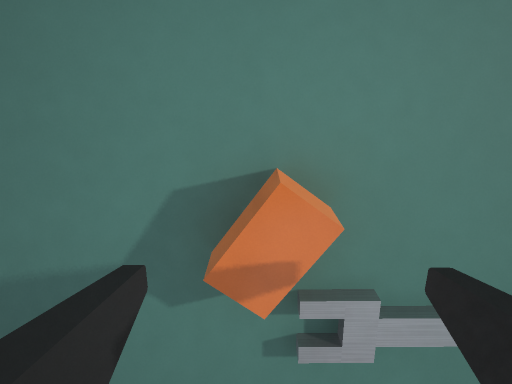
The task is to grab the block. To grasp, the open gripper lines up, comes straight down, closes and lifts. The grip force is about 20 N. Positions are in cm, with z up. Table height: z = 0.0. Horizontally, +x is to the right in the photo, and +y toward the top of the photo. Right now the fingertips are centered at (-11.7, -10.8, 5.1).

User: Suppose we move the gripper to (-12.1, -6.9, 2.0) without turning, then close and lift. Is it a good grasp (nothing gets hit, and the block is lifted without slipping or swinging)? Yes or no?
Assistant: No

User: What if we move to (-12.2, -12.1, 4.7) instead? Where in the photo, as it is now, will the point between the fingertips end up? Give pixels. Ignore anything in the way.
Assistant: (269, 302)

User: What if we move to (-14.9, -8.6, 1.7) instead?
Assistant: (206, 190)

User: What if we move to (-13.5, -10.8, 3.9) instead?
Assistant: (235, 260)

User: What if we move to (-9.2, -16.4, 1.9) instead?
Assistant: (328, 341)

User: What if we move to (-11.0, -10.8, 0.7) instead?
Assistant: (292, 227)

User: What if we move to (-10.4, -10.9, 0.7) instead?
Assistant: (305, 229)
